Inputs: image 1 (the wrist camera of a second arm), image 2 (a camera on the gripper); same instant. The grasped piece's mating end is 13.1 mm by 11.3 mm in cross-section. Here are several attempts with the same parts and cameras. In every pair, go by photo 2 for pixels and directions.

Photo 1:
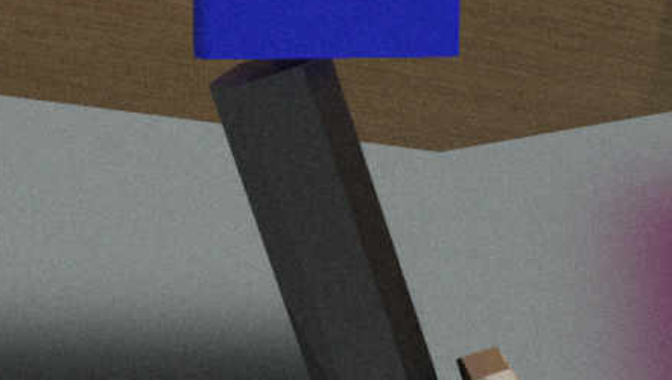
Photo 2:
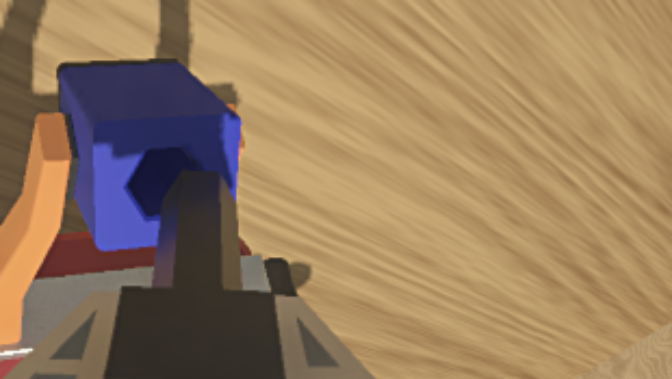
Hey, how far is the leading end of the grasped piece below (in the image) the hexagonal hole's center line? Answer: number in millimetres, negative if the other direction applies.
3.2
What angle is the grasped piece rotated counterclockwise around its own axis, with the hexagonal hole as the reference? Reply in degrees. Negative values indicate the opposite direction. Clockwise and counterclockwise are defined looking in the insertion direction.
0
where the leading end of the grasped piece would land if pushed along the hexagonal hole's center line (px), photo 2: (195, 196)
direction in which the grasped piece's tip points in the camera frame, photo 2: [0.01, -0.52, 0.86]

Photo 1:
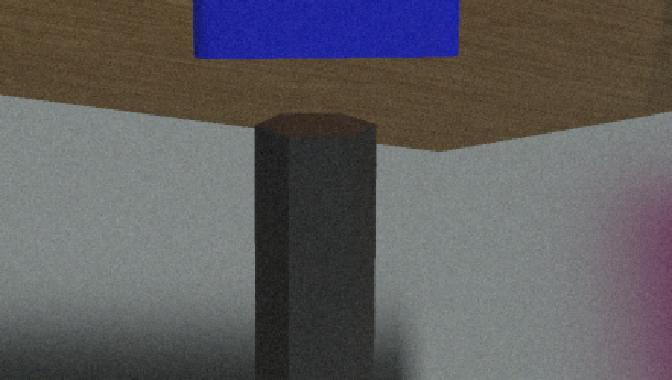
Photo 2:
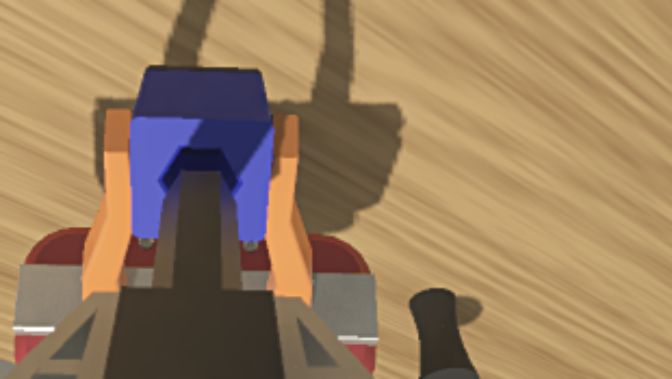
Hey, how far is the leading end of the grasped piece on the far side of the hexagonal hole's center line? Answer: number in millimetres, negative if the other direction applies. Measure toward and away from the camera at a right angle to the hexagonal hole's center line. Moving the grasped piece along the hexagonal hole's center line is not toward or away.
0.0
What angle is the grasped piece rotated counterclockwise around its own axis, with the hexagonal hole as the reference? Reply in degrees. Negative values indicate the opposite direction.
0
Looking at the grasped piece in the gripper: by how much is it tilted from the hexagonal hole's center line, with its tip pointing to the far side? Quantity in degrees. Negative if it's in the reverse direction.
0
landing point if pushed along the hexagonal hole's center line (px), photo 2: (200, 181)
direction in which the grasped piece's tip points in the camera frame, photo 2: [0.01, -0.52, 0.86]

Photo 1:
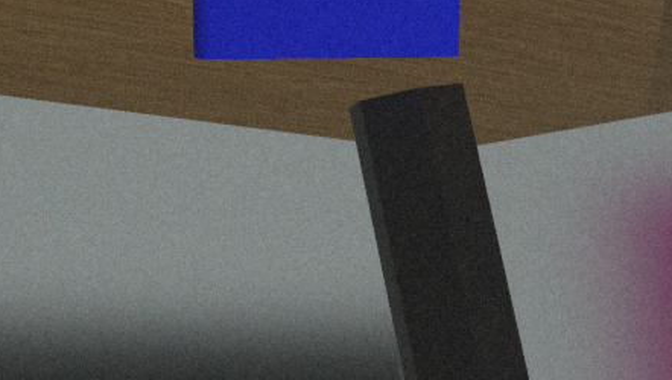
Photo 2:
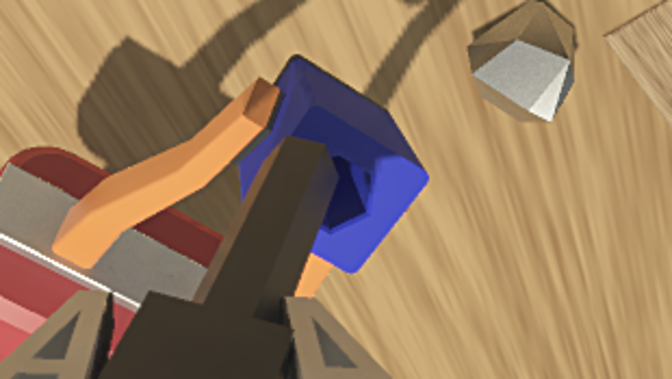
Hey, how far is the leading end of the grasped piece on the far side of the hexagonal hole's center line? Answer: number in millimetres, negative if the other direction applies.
-9.4
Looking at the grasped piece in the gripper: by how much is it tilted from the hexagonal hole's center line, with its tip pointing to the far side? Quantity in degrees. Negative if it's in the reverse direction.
-4
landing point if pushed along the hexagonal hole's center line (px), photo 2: (297, 154)
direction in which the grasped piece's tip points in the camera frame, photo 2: [0.32, -0.64, 0.70]

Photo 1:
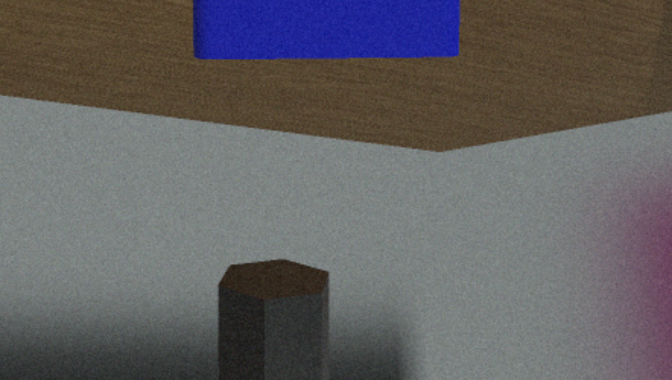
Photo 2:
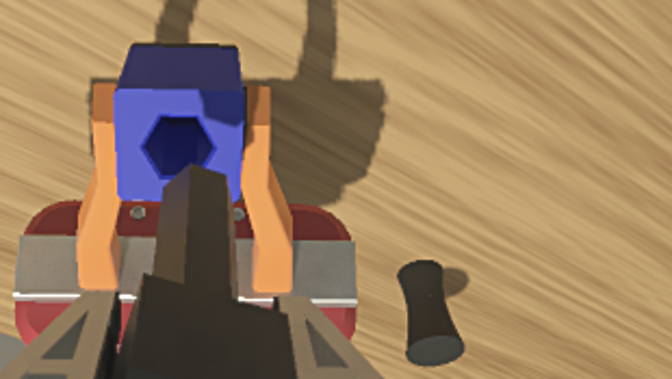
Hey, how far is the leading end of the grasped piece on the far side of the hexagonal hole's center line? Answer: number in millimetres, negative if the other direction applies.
-1.0
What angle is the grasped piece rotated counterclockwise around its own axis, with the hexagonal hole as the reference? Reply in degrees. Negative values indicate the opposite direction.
-17
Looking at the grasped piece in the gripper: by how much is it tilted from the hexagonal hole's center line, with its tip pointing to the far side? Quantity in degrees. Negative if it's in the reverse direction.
0
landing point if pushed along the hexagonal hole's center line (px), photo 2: (200, 144)
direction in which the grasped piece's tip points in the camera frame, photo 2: [0.01, -0.53, 0.85]

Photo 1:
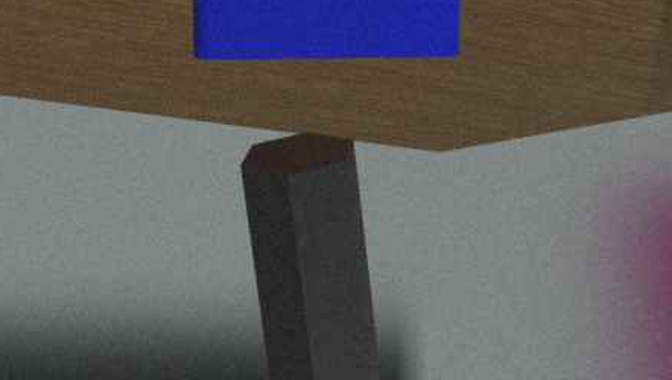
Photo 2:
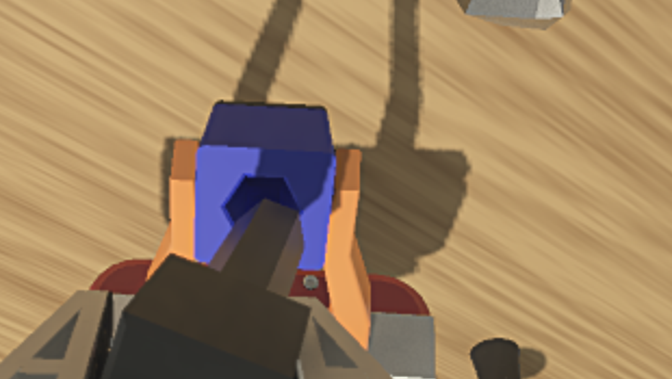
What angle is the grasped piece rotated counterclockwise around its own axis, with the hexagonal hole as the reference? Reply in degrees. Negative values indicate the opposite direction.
-16
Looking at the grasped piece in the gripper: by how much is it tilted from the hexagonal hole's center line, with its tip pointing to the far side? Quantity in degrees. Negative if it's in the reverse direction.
5
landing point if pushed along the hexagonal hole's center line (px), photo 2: (272, 209)
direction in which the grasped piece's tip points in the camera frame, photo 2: [0.22, -0.38, 0.90]

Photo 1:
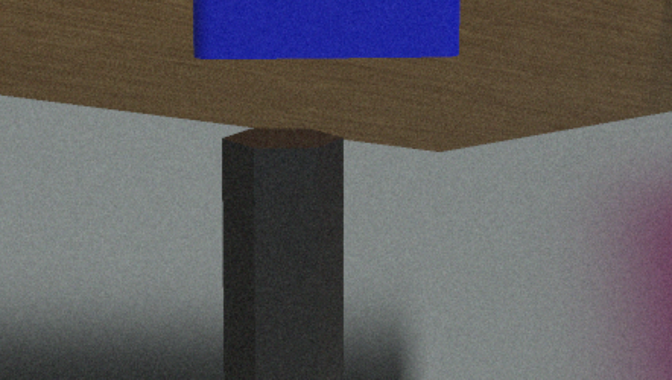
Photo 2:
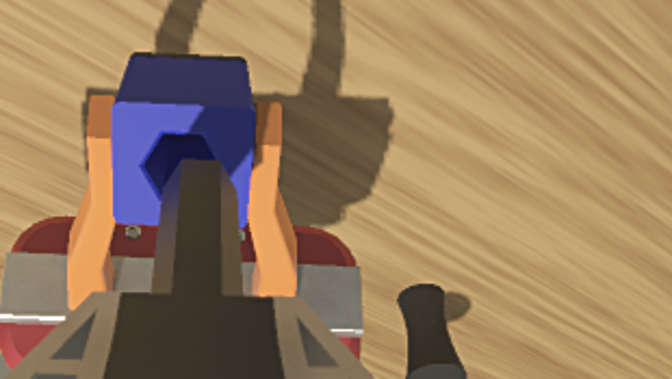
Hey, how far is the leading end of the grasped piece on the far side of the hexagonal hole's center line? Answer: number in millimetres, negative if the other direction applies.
-0.2
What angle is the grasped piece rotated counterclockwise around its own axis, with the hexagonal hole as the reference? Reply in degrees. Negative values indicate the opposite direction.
1
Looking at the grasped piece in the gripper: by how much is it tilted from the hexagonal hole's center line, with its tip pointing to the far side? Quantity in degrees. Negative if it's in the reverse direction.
-3
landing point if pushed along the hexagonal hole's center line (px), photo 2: (200, 167)
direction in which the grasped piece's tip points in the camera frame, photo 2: [0.01, -0.56, 0.83]
